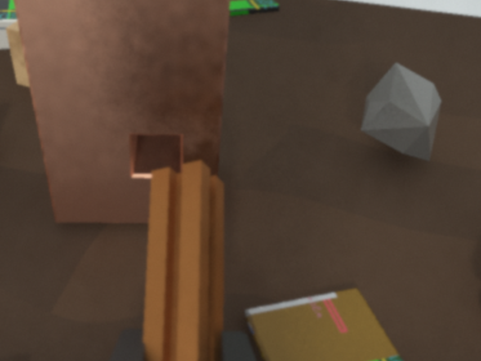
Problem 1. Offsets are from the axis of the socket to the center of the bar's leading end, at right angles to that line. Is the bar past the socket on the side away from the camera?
No
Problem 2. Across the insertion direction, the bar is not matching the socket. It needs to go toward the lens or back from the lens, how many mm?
Back from the lens, 10 mm.
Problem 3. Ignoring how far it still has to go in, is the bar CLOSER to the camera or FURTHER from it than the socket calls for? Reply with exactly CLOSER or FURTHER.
CLOSER
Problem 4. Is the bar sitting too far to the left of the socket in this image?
No
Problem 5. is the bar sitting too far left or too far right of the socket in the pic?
too far right
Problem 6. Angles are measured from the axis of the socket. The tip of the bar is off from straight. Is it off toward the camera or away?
toward
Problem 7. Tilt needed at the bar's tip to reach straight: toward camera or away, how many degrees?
Away, 25°
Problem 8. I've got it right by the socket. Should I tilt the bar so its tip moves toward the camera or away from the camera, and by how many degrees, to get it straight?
Tip away from the camera, 25°
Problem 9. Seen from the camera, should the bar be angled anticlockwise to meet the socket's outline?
No
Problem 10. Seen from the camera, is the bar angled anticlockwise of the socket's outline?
Yes
